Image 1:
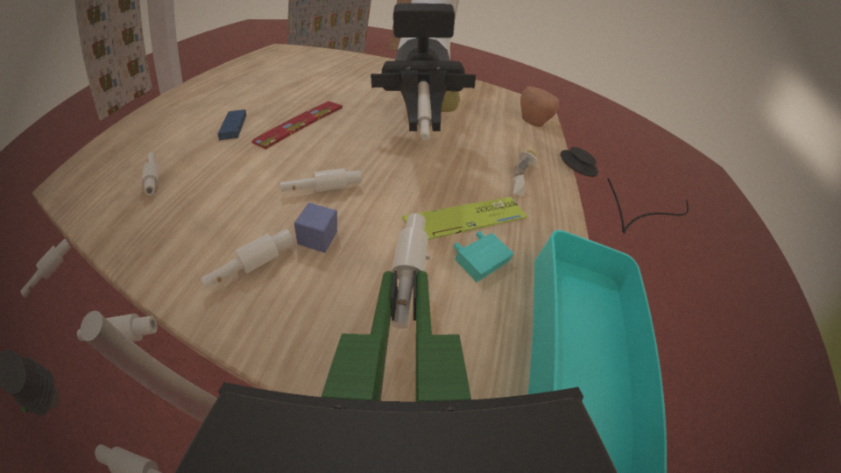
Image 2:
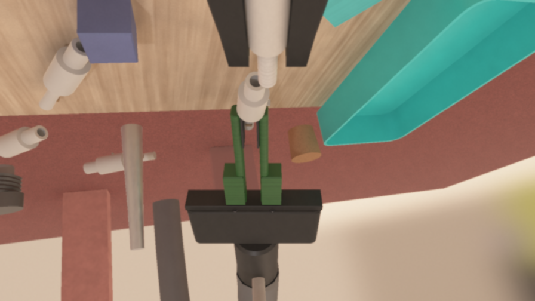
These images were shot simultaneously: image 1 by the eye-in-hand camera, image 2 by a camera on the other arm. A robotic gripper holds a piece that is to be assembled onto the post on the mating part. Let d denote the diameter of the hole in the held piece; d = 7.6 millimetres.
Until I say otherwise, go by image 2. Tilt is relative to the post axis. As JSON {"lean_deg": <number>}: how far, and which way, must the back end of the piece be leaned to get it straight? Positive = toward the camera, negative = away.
{"lean_deg": 4}
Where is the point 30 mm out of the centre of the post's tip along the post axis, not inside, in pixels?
[267, 113]
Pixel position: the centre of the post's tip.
[267, 81]
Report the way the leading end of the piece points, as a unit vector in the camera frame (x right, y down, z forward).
[0.11, -0.25, -0.96]
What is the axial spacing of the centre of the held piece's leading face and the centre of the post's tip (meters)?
0.0576 m
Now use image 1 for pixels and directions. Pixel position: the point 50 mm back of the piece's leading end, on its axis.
[406, 281]
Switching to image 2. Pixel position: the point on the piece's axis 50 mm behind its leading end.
[250, 111]
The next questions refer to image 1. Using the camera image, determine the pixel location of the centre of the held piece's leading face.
[416, 219]
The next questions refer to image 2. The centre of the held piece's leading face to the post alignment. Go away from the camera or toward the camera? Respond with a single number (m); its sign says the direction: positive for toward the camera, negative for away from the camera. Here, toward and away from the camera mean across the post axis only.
+0.0332
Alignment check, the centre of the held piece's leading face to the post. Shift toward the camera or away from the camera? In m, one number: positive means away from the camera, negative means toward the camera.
-0.0332
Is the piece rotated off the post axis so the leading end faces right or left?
right
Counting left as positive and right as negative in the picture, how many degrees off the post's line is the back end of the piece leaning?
6°
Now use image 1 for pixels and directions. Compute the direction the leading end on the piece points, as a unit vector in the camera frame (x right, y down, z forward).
[0.11, -0.77, 0.62]
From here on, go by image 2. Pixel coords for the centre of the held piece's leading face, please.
[255, 81]
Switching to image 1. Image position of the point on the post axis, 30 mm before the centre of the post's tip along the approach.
[425, 157]
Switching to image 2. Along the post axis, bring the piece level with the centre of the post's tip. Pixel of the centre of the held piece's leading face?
[251, 11]
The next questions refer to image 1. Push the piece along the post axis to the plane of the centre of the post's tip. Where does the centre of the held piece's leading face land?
[416, 171]
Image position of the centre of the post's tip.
[425, 136]
